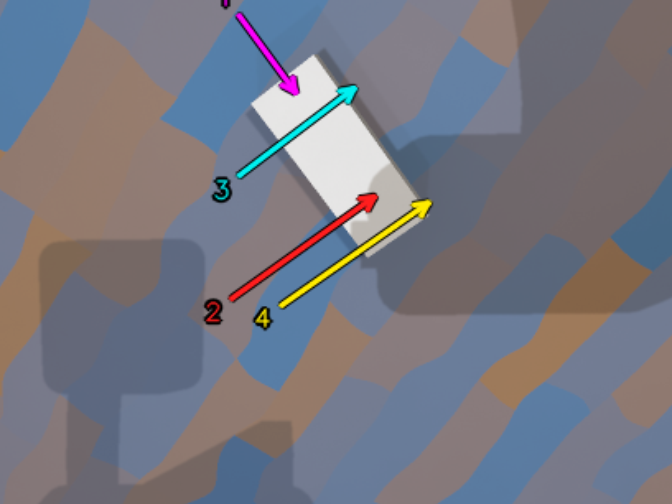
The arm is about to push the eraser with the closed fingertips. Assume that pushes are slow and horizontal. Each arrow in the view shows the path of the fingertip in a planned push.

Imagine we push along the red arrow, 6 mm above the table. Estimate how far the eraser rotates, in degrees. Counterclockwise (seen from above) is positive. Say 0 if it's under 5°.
33

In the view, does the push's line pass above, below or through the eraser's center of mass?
Below it

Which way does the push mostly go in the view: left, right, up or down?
right
